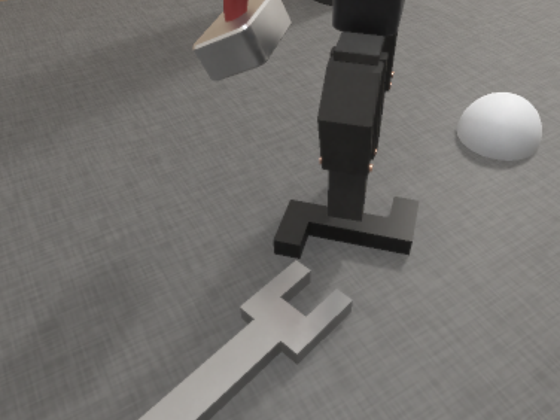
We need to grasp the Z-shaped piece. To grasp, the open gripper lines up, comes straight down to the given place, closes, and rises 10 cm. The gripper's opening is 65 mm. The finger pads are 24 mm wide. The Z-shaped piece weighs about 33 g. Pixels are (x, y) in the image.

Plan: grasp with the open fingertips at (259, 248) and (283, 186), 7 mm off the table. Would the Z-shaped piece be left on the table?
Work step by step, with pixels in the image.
Way in: clear.
The fingers overlap it by 7 mm from their tips.
They meet a corner or a slope.
That's too steep for friction to hold.
Answer: Yes.
